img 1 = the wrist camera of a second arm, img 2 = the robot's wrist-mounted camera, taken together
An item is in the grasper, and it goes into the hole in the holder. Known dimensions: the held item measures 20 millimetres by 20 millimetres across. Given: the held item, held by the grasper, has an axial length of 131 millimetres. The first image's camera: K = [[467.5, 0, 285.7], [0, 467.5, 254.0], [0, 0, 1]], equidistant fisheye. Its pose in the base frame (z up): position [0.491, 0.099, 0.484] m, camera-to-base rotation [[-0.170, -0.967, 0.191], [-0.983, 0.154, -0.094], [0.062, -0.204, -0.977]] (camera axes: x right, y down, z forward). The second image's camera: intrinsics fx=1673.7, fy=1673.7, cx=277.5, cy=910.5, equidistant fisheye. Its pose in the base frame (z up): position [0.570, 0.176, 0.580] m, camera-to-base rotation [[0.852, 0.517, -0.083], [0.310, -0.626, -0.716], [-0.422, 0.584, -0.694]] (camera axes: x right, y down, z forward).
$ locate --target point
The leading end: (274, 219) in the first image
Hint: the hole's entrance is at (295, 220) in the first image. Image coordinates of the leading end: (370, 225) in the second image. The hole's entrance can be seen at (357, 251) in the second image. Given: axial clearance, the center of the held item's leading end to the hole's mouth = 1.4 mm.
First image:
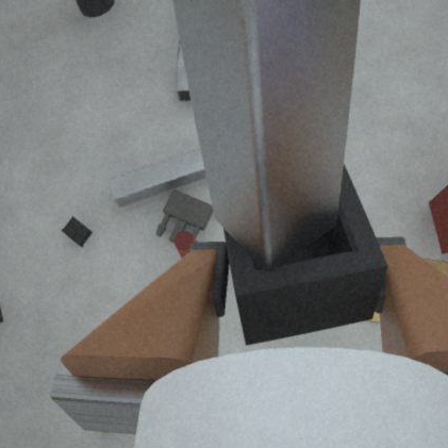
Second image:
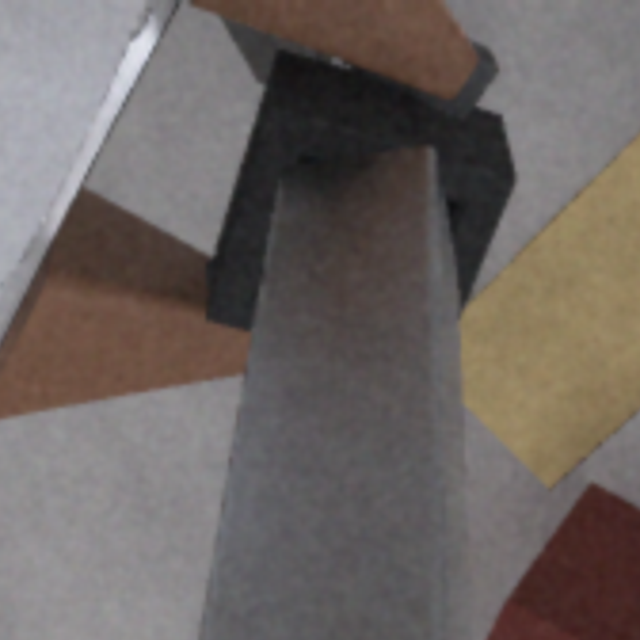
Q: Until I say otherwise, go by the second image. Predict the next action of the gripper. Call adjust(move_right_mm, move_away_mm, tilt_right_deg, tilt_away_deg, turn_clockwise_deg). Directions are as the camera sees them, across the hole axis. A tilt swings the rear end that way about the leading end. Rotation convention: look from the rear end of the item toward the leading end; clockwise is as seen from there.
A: adjust(-1.8, 4.3, 2, 1, 28)
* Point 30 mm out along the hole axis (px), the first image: (295, 111)
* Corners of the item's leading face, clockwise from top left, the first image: (211, 215), (281, 172), (339, 223), (267, 274)
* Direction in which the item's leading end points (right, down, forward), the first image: [0.01, 0.55, 0.83]
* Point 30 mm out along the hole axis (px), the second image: (360, 362)
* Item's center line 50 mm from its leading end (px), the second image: (359, 418)
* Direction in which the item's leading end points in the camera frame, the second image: [0.07, -0.73, 0.68]
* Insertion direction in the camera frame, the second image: [0.03, -0.75, 0.66]
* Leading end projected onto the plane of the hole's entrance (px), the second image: (370, 221)
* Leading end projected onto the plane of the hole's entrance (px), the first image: (275, 223)
